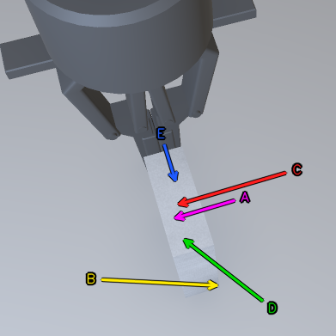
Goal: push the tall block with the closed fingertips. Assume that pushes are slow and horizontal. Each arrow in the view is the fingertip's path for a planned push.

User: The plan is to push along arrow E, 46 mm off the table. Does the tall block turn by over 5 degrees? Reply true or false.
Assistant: false
